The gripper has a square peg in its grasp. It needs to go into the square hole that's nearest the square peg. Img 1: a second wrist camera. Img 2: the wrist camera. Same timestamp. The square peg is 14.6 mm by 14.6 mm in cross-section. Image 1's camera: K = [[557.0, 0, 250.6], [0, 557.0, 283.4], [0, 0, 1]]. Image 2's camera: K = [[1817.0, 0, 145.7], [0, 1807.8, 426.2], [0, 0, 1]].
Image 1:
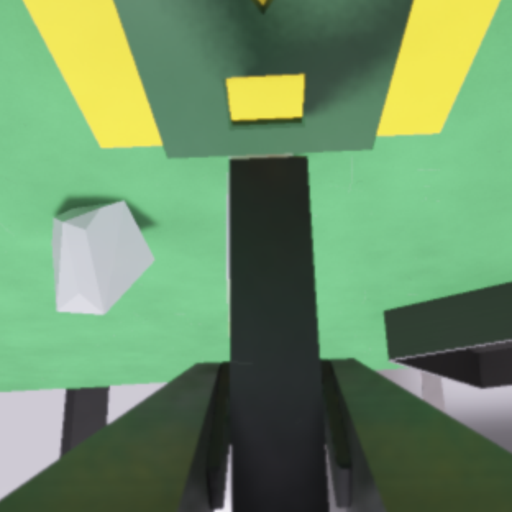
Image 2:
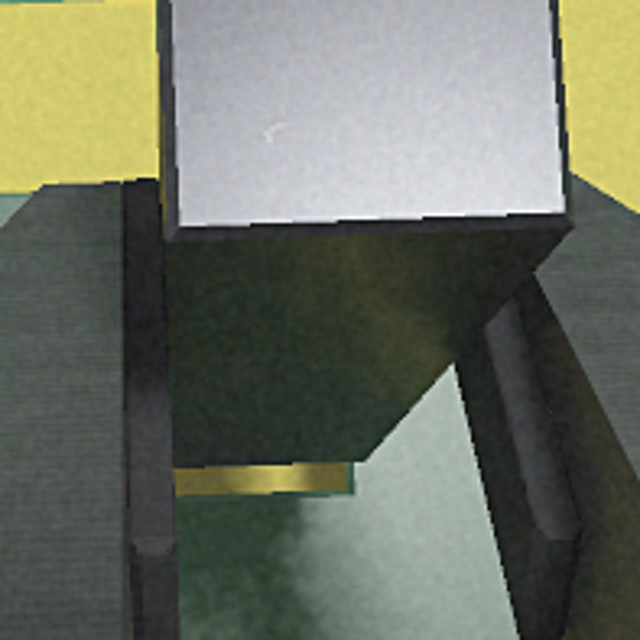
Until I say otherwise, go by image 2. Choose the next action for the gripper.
It's lined up and straight, so slide it straight in.
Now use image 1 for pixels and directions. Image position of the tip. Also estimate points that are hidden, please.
[268, 176]
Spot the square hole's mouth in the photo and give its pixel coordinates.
[266, 104]
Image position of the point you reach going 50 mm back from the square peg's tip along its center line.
[277, 440]
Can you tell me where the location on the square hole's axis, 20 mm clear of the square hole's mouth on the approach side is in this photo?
[269, 189]
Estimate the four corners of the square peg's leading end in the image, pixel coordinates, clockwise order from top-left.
[231, 158], [305, 155], [302, 192], [236, 194]
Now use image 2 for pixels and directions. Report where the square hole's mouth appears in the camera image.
[251, 401]
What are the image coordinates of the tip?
[261, 370]
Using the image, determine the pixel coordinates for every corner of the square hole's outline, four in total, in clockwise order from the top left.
[156, 315], [338, 308], [347, 488], [163, 495]
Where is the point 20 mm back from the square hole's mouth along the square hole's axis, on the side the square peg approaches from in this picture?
[263, 358]
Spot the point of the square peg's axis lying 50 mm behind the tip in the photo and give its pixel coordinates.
[315, 190]
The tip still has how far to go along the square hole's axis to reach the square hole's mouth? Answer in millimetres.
17.3 mm
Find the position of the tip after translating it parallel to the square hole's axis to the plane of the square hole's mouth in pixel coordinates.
[251, 405]
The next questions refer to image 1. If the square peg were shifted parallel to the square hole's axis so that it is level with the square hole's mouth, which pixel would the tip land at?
[266, 103]
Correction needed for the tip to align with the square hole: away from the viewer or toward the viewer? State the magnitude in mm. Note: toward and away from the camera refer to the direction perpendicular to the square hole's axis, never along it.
away, 0.3 mm
